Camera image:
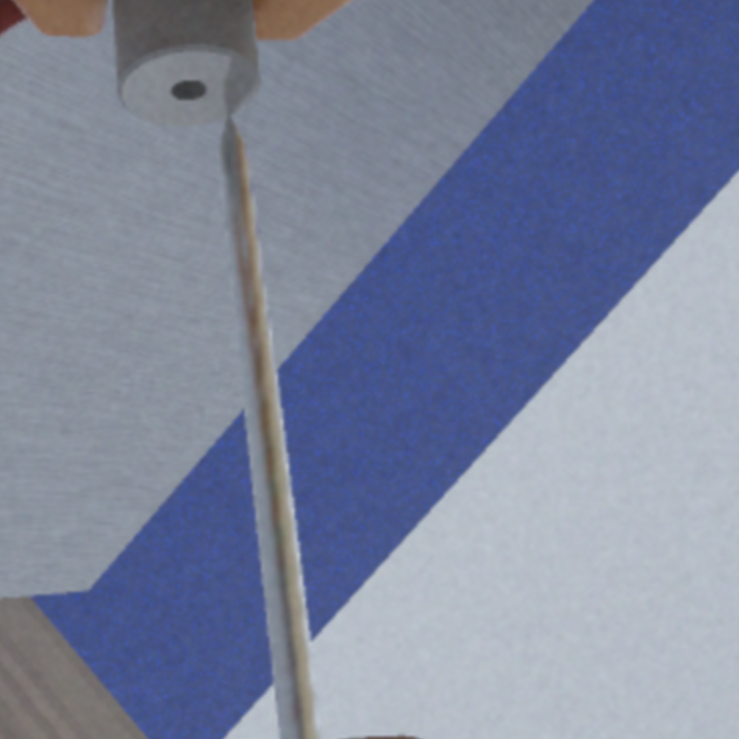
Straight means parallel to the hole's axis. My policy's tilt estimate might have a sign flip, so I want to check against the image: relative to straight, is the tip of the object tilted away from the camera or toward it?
The tip is tilted away from the camera.

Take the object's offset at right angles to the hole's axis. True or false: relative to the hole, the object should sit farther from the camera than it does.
False

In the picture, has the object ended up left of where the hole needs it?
No

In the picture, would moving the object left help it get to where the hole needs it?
Yes
